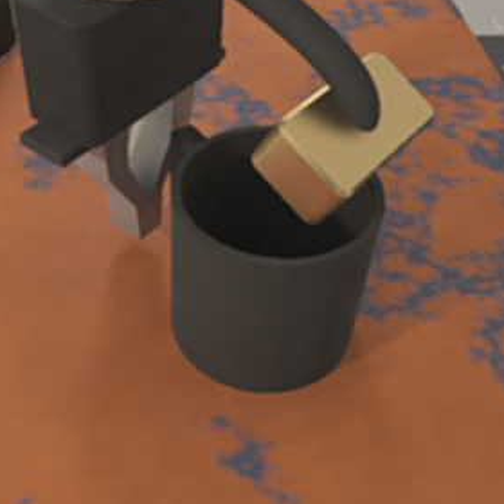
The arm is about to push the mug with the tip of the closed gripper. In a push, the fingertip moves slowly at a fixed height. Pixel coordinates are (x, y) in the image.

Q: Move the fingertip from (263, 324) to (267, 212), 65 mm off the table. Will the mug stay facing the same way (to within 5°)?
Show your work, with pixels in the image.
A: In the image, it goes mostly up.
The center of mass is at (259, 262). Projected to the push's height, it's at (265, 207).
The push's line passes through the center of mass.
Pushing up, through the center of mass, slides it with almost no turn.
Answer: Yes.
